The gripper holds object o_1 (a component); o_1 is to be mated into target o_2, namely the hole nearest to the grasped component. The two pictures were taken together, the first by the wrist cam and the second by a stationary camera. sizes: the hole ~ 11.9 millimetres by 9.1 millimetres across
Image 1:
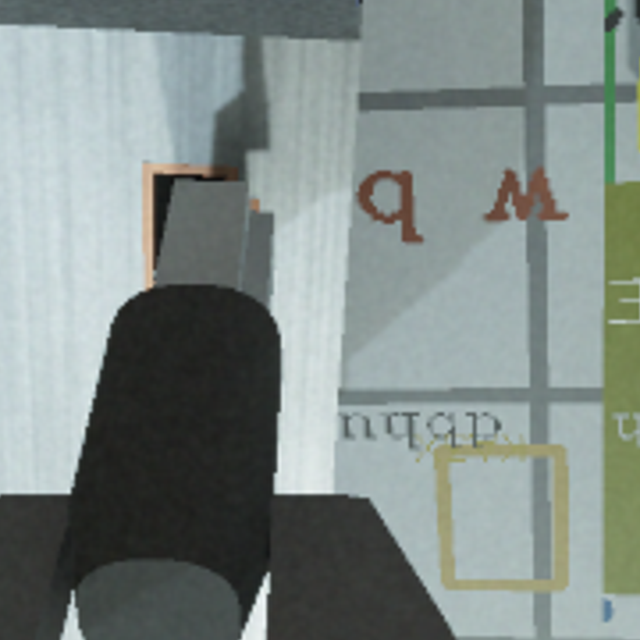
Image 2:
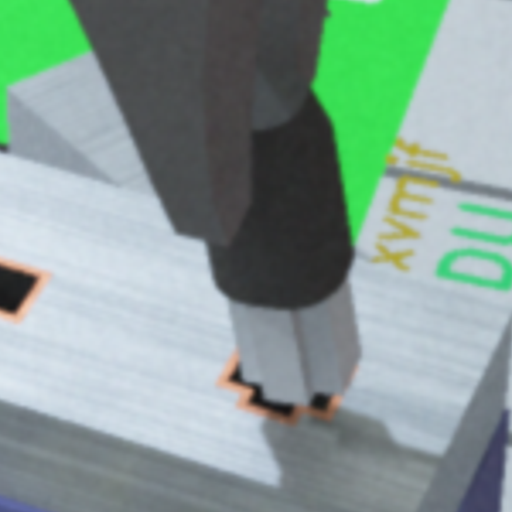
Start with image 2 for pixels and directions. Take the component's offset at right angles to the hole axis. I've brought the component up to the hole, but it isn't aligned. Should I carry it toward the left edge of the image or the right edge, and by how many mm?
The left edge, 1.8 mm
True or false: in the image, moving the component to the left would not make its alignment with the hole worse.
True
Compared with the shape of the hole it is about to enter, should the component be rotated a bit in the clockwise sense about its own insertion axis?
Yes
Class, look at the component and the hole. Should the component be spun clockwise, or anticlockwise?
clockwise
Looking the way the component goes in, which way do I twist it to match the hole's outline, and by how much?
Clockwise, 2.8°
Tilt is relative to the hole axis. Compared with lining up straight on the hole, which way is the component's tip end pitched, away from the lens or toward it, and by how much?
Toward the lens, 3.9°
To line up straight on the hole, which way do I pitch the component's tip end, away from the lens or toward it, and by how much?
Away from the lens, 3.9°
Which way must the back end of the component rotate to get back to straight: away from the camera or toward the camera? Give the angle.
Toward the camera, 3.9°
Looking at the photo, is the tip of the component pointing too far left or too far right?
It's pointing too far right.
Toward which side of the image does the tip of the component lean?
Right
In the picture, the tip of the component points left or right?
right
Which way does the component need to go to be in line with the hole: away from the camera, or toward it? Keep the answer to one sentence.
It needs to go away from the camera.
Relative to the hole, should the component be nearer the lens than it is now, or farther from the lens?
Farther
